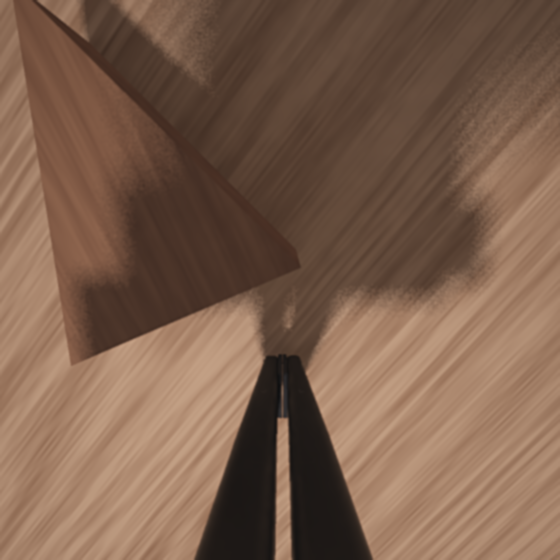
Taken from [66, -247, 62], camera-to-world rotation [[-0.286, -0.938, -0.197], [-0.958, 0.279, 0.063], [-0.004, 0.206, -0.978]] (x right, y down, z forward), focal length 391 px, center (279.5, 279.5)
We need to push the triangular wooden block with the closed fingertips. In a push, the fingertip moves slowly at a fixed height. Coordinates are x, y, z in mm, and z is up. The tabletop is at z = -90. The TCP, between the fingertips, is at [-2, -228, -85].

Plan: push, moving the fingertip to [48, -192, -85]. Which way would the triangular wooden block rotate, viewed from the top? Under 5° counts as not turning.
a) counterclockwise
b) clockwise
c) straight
b

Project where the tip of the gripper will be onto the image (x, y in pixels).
[157, 283]

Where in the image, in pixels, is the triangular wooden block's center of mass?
[154, 214]
